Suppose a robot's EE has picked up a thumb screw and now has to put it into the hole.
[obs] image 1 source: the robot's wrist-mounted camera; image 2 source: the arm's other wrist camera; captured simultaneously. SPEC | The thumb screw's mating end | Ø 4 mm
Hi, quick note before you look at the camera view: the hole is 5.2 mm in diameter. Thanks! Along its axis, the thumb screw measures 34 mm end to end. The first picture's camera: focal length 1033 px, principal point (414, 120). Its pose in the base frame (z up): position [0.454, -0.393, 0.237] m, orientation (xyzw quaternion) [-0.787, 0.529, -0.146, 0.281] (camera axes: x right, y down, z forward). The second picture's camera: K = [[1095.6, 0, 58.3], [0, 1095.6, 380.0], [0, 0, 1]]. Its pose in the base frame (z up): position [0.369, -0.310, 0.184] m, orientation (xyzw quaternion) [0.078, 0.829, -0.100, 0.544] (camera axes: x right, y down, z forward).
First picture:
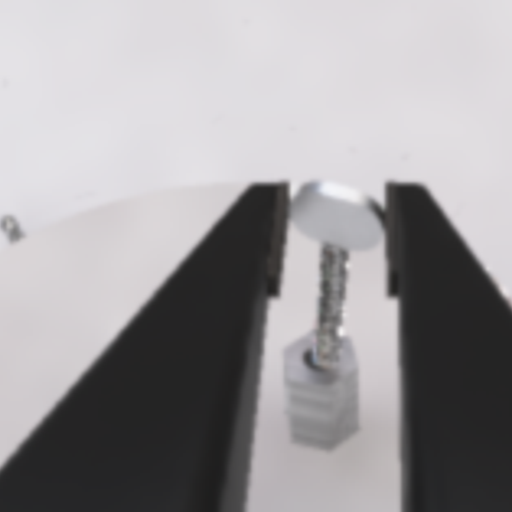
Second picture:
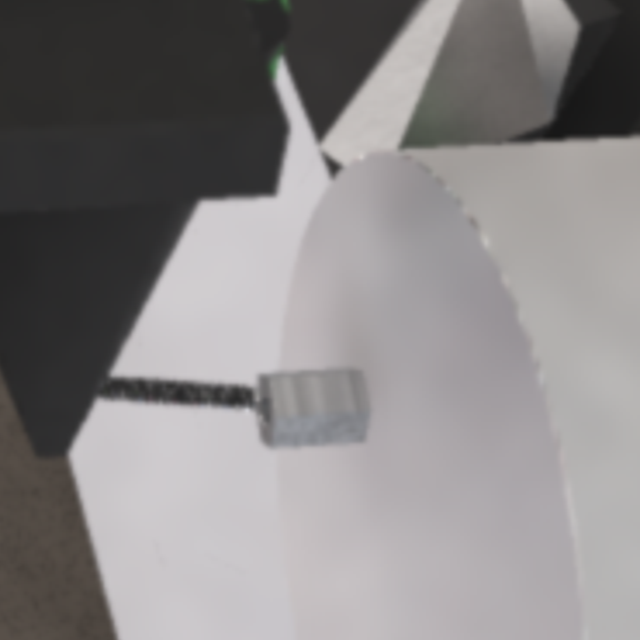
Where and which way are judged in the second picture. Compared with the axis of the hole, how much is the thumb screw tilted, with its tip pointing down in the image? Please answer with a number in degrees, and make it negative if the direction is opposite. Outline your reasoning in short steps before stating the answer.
Tip at (254, 398)
20 mm back along its center line: (121, 388)
If it were straight, that would be at (120, 407)
The difference has a component of 18.5 px up in the image
At about 6.82 px/mm, that's 18.5 / 6.82 = 2.7 mm
Its tail end leans asin(2.7 / 20) = 8° that way, so its tip points down in the image
Answer: 8

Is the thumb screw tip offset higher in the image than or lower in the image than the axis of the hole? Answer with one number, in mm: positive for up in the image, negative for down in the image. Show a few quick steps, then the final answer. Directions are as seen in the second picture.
Tip at (254, 398), hole at (264, 410)
Gap along the axis ≈ 1.7 mm
Pushed straight in, it lands at (265, 397)
Its miss has a component of 13.1 px up in the image
Scale that way ≈ 6.74 px/mm
Offset = 13.1 / 6.74 = 1.9 mm
Answer: 1.9

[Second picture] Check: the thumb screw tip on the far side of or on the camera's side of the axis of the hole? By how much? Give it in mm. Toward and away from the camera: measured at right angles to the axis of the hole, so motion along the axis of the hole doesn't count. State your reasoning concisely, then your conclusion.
The second picture: tip at (254, 398), hole at (264, 410)
The first picture: tip at (325, 359), hole at (320, 357)
Let g be the gap along the axis, d the offset away from the second picture's camera, and s the offset downward in the second picture
s ≈ -1.9 mm
In the second picture it looks 1.4 mm out along the axis: 0.97 g + 0.24 d = 1.4
In the first picture it looks 0.8 mm across the axis (right is positive): 0.66 d - 0.75 s = 0.8
Solving: g = 1.7 mm, d = -0.9 mm
Answer: 0.9 mm to the camera's side
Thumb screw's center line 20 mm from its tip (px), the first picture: (333, 267)
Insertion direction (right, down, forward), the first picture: [-0.02, 0.84, 0.54]
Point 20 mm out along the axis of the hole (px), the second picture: (131, 419)
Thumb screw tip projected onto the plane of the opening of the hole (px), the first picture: (326, 367)

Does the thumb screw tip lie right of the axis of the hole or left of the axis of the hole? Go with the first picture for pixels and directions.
Right

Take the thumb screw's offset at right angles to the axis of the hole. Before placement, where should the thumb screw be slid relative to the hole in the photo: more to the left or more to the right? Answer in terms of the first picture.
It should be slid more to the left.
